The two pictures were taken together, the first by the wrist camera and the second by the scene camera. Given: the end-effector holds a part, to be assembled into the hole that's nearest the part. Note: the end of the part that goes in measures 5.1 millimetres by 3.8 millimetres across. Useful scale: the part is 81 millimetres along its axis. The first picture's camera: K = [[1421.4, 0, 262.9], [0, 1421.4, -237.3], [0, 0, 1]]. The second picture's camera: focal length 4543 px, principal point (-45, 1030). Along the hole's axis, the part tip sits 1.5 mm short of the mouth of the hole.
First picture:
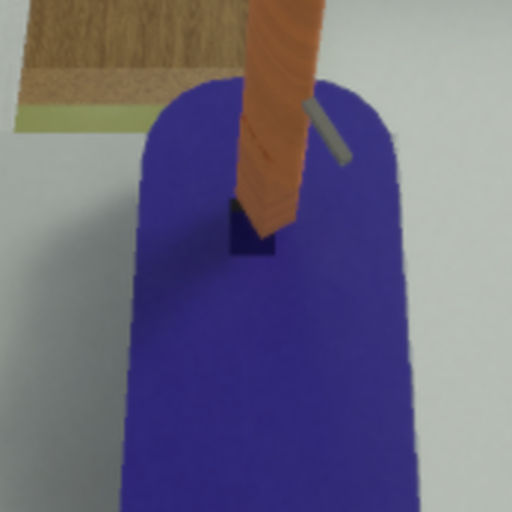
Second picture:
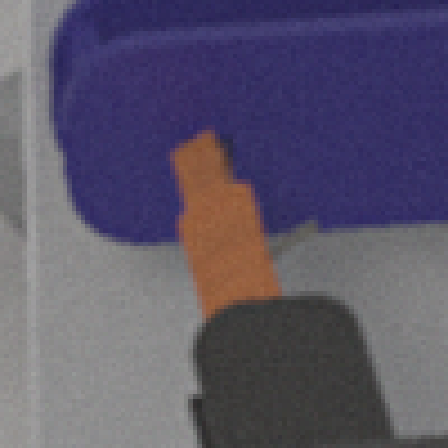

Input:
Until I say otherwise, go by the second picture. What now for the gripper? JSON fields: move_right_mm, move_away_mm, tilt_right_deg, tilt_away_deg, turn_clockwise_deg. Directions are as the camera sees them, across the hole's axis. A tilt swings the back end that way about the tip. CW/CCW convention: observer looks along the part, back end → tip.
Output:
{"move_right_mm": 0.9, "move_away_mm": 1.5, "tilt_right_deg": 0, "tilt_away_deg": 2, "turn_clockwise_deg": 30}
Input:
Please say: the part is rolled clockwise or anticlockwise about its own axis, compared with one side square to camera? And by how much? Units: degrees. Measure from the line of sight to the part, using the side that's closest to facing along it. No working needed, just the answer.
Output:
anticlockwise, 15.3 degrees
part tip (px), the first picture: (265, 208)
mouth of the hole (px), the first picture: (252, 226)
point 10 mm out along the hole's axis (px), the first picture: (251, 181)
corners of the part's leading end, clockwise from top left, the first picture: (235, 195), (268, 178), (295, 221), (261, 239)
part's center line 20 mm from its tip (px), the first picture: (275, 107)
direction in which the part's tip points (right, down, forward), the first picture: [-0.04, 0.67, 0.74]
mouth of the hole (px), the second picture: (207, 155)
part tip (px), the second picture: (198, 153)
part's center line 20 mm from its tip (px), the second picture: (222, 237)
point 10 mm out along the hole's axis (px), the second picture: (220, 200)
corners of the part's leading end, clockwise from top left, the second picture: (171, 152), (209, 129), (226, 154), (187, 177)
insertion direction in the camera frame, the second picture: [-0.10, -0.65, 0.76]
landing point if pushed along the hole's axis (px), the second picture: (196, 146)
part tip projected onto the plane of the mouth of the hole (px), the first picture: (265, 215)
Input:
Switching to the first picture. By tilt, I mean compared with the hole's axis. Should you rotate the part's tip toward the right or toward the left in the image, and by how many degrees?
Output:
Toward the right, 2.4°
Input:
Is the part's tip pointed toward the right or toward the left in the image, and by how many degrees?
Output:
Toward the left, 2.4°
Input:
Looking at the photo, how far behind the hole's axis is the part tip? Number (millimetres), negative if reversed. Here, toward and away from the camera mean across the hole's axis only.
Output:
1.2
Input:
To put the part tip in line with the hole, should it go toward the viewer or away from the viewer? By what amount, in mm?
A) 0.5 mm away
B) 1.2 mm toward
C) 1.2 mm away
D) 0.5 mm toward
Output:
B
